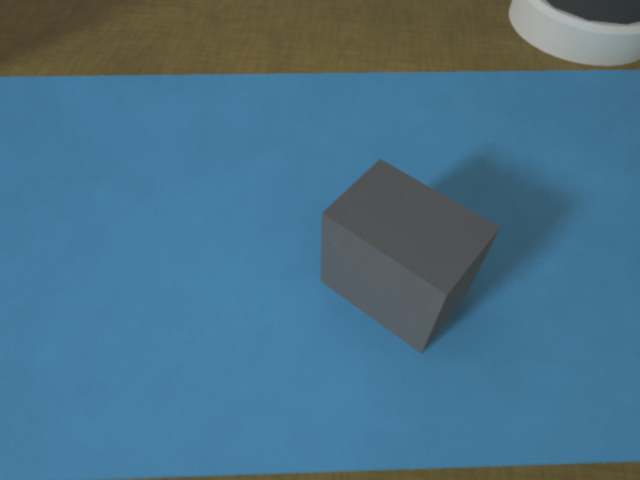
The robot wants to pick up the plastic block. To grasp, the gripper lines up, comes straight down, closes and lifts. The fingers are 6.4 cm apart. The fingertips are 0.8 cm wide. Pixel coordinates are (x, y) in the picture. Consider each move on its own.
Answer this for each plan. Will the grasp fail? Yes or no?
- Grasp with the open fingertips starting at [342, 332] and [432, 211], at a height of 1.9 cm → No
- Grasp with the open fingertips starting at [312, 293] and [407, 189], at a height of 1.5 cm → No
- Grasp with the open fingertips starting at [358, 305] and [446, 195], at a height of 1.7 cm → No
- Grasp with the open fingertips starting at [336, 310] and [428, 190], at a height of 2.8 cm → No
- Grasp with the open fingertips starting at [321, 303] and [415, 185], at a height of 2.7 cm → No
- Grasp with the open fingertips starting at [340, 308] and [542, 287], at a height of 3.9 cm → Yes
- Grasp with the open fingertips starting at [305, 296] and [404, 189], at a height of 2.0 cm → No
